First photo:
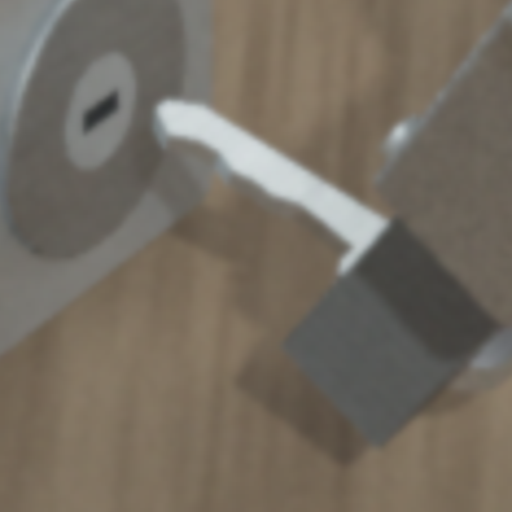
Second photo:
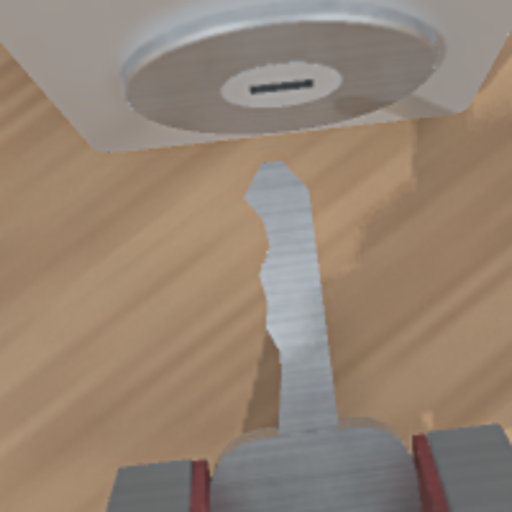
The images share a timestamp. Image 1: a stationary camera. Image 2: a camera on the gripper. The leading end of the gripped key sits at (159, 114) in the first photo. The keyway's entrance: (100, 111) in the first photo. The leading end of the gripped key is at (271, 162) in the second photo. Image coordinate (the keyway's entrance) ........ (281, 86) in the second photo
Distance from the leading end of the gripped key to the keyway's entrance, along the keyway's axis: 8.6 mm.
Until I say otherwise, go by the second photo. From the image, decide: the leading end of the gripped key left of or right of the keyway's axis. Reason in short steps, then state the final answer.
Tip at (271, 162), keyway at (281, 86)
Gap along the axis ≈ 8.6 mm
Pushed straight in, it lands at (262, 76)
Its miss has a component of 18.2 px left
Scale that way ≈ 10.12 px/mm
Offset = 18.2 / 10.12 = 1.8 mm
Final answer: left

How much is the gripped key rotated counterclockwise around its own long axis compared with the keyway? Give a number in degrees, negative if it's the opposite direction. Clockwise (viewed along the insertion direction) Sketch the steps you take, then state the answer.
Across its tip, its midline runs from (261, 163) to (281, 160)
Matched to the keyway, that would run from (261, 163) to (281, 160)
So it's rolled about 0°
Final answer: 0

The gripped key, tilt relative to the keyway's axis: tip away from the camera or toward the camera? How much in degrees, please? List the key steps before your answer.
If it were straight, the gripped key would be seen about 75° from end-on
It's seen about 90° from end-on
Its back end leans 90 - 75 = 15° away from the camera, so its tip points toward the camera
Final answer: toward, 15°

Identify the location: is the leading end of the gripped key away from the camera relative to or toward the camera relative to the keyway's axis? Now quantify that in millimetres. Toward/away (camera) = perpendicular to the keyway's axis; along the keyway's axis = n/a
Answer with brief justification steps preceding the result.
The second photo: tip at (271, 162), keyway at (281, 86)
The first photo: tip at (159, 114), keyway at (100, 111)
Let g be the gap along the axis, d the offset away from the second photo's camera, and s the offset to the right in the second photo
s ≈ -1.8 mm
In the second photo it looks 7.0 mm out along the axis: 0.94 g + 0.34 d = 7.0
In the first photo it looks -1.7 mm across the axis (down is positive): 0.81 d - 0.58 s = -1.7
Solving: g = 8.7 mm, d = -3.4 mm
Final answer: toward, 3.4 mm
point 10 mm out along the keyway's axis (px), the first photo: (181, 139)
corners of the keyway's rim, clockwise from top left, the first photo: (81, 113), (118, 87), (119, 109), (82, 135)
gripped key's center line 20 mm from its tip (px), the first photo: (320, 215)
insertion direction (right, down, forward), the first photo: [-0.85, -0.35, 0.39]
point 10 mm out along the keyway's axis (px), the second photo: (292, 182)
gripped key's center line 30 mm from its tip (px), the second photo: (311, 468)
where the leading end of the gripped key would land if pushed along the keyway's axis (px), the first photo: (89, 89)
